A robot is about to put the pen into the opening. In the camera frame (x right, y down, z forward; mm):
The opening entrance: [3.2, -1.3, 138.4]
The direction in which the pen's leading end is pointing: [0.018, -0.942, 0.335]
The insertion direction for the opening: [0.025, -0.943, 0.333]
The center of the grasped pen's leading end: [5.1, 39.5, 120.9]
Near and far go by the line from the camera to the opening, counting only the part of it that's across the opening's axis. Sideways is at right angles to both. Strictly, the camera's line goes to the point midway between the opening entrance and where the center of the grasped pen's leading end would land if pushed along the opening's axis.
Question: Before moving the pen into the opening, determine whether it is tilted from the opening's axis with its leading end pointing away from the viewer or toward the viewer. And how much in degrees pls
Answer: 0°
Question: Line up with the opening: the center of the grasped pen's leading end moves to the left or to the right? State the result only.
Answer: Left
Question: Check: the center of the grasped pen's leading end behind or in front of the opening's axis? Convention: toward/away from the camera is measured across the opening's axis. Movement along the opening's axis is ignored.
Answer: In front
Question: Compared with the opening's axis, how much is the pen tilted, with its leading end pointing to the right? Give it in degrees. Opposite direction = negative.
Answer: 0
